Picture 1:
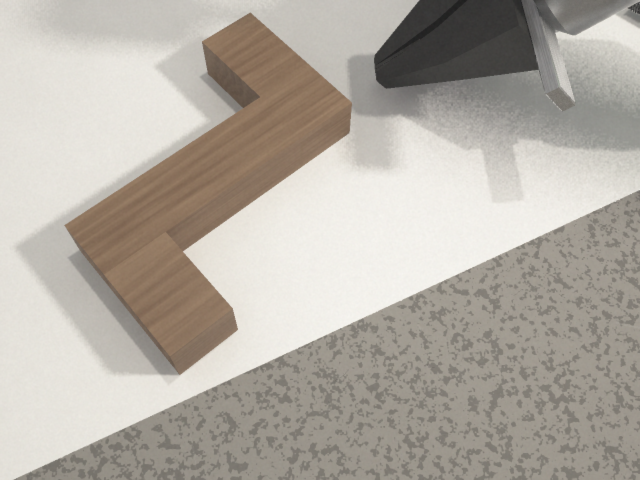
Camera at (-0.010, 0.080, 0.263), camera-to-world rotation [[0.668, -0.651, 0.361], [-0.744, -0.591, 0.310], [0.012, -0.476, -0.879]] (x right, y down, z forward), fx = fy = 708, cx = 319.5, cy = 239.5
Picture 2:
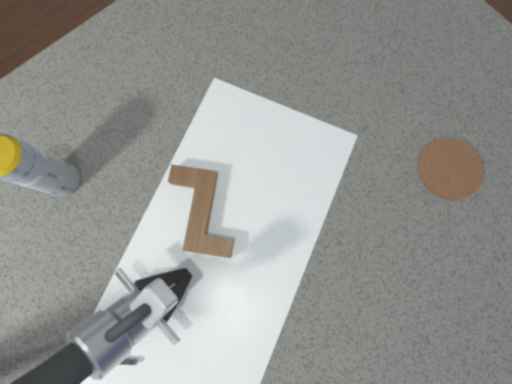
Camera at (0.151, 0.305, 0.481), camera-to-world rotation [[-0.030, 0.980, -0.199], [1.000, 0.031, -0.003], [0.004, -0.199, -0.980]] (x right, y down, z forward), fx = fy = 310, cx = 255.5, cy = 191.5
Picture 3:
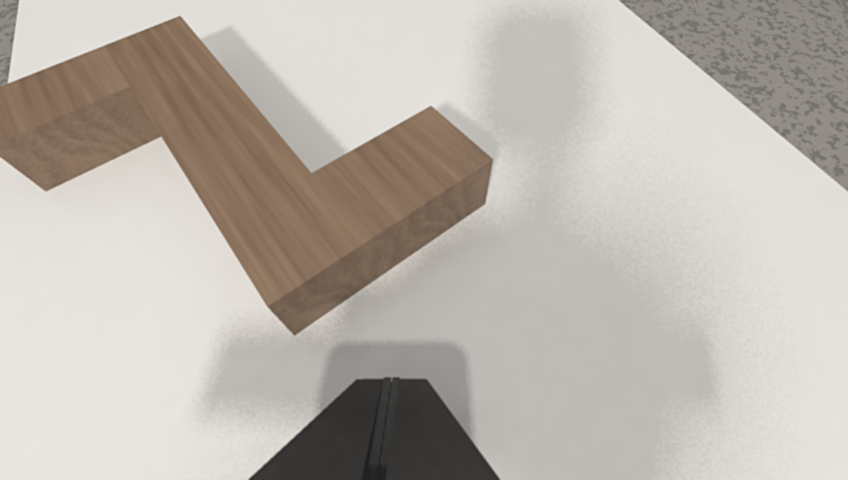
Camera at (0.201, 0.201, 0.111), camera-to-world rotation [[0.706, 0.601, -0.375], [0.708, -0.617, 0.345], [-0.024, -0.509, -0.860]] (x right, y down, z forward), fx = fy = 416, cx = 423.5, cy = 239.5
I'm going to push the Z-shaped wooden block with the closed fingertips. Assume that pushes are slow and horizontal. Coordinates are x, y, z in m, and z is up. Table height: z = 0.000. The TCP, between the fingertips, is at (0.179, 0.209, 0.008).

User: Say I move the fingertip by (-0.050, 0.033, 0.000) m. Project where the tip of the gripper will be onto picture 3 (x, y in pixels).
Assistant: (362, 190)

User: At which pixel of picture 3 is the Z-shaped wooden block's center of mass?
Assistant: (228, 150)

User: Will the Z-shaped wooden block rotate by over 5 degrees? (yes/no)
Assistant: yes

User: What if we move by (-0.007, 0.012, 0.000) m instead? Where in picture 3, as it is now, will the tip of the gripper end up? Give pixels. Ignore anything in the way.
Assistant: (409, 332)
